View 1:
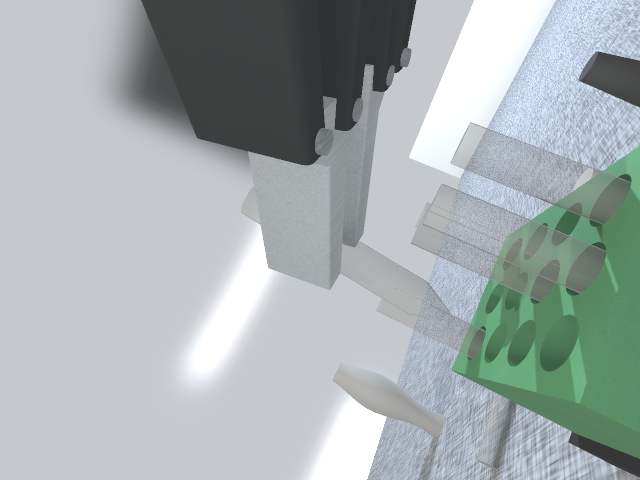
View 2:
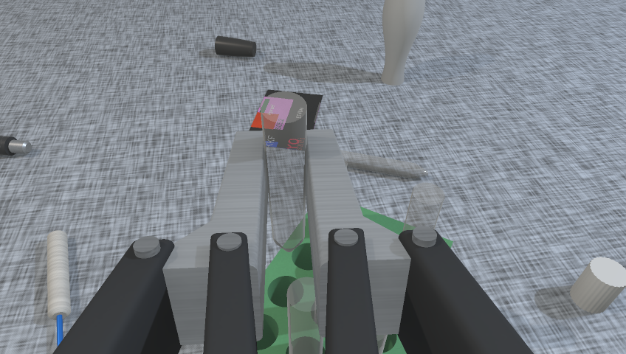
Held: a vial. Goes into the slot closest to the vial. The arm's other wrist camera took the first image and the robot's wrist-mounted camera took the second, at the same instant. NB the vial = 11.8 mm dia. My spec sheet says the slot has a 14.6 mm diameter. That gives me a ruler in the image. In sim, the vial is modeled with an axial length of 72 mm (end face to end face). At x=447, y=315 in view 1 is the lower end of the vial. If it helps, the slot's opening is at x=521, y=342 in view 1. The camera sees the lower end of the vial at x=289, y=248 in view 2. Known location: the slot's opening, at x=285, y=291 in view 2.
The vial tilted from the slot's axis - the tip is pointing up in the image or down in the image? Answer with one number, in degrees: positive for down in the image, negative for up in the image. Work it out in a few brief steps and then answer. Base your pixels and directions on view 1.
Tip at x=447, y=315
50 mm back along its center line: x=309, y=233
If it were straight, that would be at x=305, y=247
The difference has a component of 15.2 px up in the image
At about 3.06 px/mm, that's 15.2 / 3.06 = 5.0 mm
Its tail end leans asin(5.0 / 50) = 6° that way, so its tip points down in the image
Final answer: 6
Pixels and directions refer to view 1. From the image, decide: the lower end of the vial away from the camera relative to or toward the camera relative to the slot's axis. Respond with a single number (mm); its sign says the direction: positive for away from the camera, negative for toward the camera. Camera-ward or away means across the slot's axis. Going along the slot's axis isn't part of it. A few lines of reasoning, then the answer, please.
View 1: tip at x=447, y=315, slot at x=521, y=342
View 2: tip at x=289, y=248, slot at x=285, y=291
Let g be the gap along the axis, d the offset away from view 1's camera, and s the offset downward in view 1
s ≈ 2.2 mm
In view 1 it looks 20.8 mm out along the axis: 0.94 g + 0.35 d = 20.8
In view 2 it looks 2.0 mm across the axis (right is positive): 0.68 d - 0.74 s = 2.0
Solving: g = 20.1 mm, d = 5.3 mm
Final answer: 5.3
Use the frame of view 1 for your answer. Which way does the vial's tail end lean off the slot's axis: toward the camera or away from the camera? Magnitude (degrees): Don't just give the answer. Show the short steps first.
Tip at x=447, y=315
50 mm back along its center line: x=309, y=233
If it were straight, that would be at x=305, y=247
The difference has a component of 4.0 px toward the camera
At about 0.66 px/mm, that's 4.0 / 0.66 = 6.1 mm
Its tail end leans asin(6.1 / 50) = 7° that way, so its tip points away from the camera
Final answer: toward, 7°
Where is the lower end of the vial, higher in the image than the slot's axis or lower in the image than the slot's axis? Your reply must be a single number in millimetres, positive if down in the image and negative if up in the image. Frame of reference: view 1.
2.2
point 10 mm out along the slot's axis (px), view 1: x=487, y=326
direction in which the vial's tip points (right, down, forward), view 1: [0.85, 0.52, -0.07]
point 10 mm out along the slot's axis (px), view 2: x=285, y=276
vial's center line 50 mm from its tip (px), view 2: x=285, y=163
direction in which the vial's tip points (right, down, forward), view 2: [-0.02, 0.62, 0.78]
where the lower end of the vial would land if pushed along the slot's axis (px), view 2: x=289, y=279
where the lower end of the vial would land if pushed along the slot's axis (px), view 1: x=511, y=346
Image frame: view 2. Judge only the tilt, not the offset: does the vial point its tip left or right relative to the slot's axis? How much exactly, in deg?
0°
